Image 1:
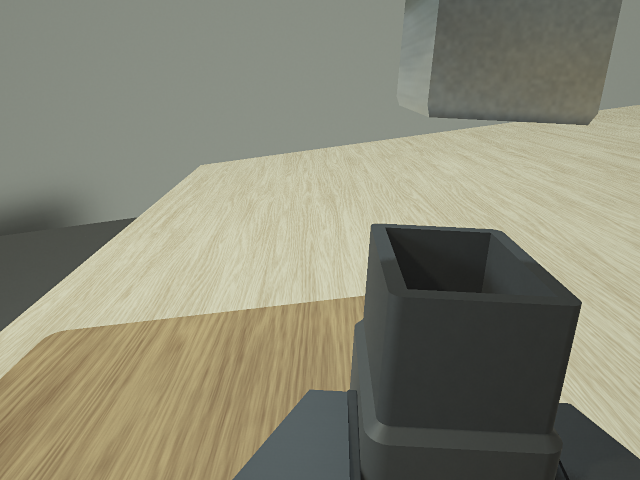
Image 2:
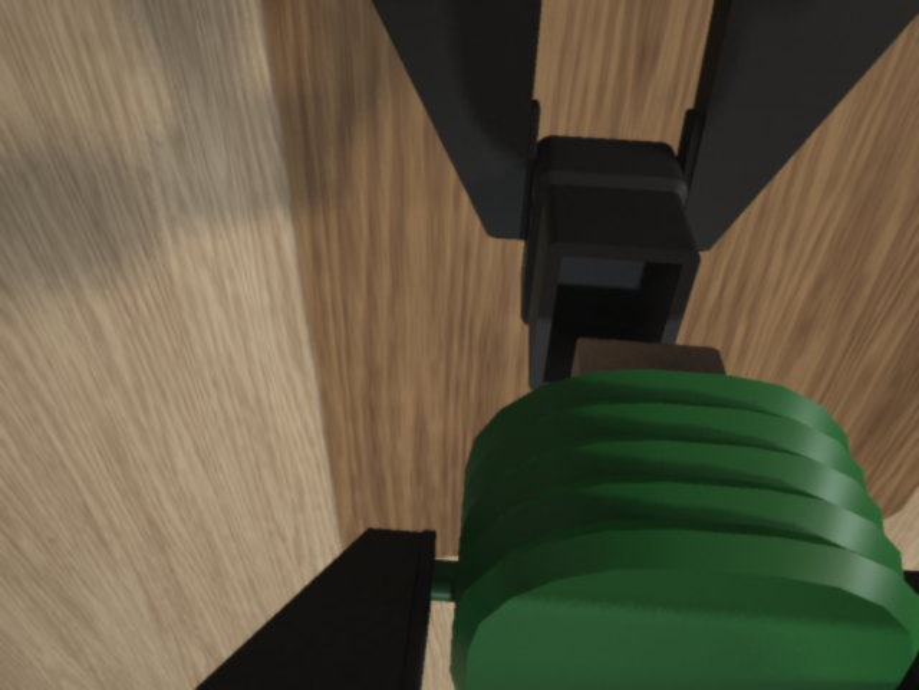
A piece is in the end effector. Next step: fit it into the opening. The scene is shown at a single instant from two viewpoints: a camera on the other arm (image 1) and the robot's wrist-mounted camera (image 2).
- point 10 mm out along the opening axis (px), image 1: (465, 189)

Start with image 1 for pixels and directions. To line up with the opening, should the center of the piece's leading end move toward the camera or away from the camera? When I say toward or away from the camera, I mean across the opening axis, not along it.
away

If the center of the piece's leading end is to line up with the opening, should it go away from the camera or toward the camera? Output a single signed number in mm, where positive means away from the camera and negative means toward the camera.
+2.2
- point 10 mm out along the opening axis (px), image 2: (613, 369)
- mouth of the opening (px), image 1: (456, 256)
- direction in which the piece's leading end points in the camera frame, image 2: [0.07, -0.65, 0.76]

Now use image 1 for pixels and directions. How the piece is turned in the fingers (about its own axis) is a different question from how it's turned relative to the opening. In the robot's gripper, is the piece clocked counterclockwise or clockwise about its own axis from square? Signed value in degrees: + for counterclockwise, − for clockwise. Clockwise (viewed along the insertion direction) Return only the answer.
0.0
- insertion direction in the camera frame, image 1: [-0.05, 0.95, 0.31]
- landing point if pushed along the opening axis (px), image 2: (613, 317)
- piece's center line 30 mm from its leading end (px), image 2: (657, 608)
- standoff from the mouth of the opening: 20.6 mm
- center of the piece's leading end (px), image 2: (627, 409)
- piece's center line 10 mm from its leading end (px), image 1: (488, 30)
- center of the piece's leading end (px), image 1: (476, 113)
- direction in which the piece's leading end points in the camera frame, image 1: [-0.05, 0.95, 0.31]
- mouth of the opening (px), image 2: (607, 327)
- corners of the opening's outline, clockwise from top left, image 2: (561, 256), (683, 264), (647, 389), (542, 382)
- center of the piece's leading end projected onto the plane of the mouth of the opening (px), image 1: (455, 260)

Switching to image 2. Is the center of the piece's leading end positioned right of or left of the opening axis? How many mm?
right, 1.2 mm

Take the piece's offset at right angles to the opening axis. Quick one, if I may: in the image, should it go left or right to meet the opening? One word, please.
left
